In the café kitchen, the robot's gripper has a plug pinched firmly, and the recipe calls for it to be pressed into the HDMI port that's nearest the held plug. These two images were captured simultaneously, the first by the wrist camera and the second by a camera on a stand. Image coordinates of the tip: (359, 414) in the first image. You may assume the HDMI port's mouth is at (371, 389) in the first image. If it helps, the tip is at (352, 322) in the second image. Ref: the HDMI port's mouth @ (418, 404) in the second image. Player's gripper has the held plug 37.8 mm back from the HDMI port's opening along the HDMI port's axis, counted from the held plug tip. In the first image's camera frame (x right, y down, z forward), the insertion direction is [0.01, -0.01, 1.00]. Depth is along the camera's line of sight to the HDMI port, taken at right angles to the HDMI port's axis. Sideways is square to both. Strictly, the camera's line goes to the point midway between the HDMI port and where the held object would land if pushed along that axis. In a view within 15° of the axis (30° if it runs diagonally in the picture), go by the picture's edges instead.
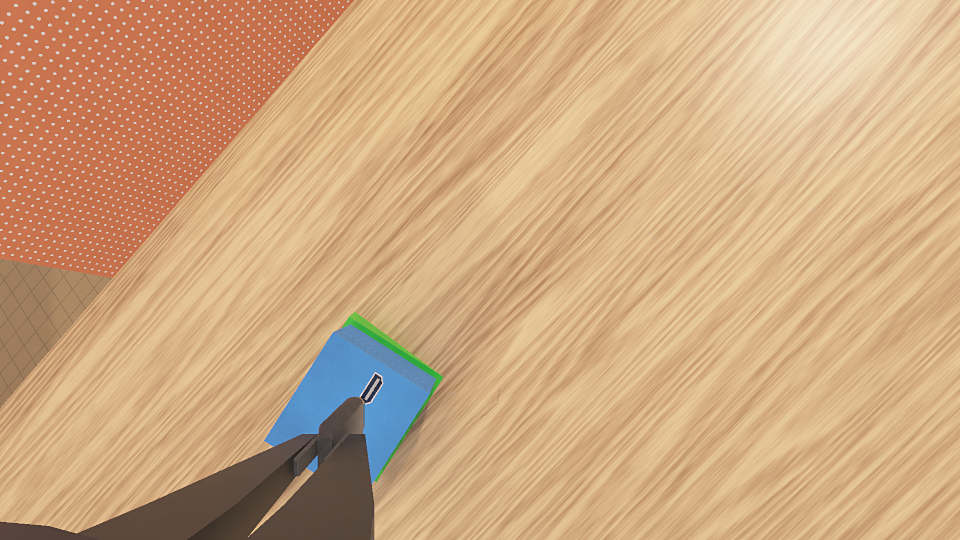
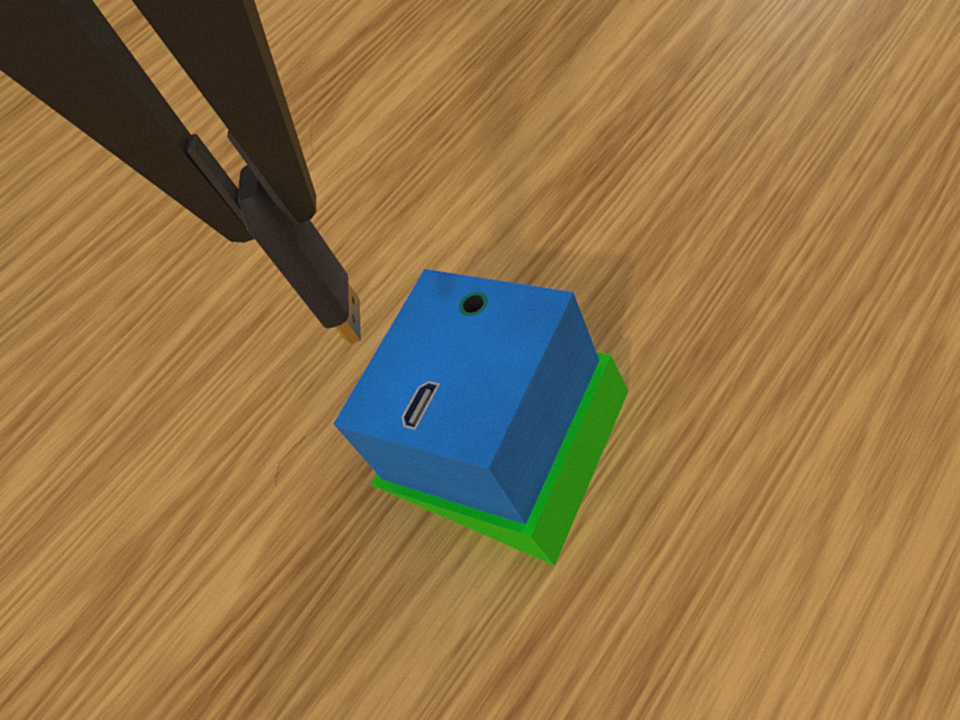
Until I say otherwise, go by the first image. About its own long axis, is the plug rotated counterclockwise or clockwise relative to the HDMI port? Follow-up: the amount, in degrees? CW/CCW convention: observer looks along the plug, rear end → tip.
Counterclockwise, 33°

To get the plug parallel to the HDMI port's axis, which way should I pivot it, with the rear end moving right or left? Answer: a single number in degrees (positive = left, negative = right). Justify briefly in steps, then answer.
Tip at (359, 414)
30 mm back along its center line: (340, 437)
If it were straight, that would be at (339, 437)
The difference has a component of 0.5 px right
At about 2.95 px/mm, that's 0.5 / 2.95 = 0.2 mm
Its rear end leans asin(0.2 / 30) = 0° that way
Answer: 0

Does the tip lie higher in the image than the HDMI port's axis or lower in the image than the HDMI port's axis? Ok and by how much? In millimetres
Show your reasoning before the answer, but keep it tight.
Tip at (359, 414), HDMI port at (371, 389)
Gap along the axis ≈ 37.8 mm
Pushed straight in, it lands at (377, 392)
Its miss has a component of 3.0 px toward the bottom of the picture
Scale that way ≈ 2.18 px/mm
Offset = 3.0 / 2.18 = 1.4 mm
Answer: Lower, 1.4 mm

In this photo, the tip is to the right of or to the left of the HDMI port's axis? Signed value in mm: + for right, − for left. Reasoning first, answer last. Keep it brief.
Tip at (359, 414), HDMI port at (371, 389)
Gap along the axis ≈ 37.8 mm
Pushed straight in, it lands at (377, 392)
Its miss has a component of 5.5 px right
Scale that way ≈ 2.18 px/mm
Offset = 5.5 / 2.18 = 2.5 mm
Answer: 2.5
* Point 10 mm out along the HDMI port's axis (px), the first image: (367, 394)
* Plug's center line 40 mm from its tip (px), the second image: (270, 212)
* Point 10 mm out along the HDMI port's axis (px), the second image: (405, 384)
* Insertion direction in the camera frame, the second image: [0.32, 0.57, 0.76]
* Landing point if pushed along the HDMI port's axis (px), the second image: (410, 402)

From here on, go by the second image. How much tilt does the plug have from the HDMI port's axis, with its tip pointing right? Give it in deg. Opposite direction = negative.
0
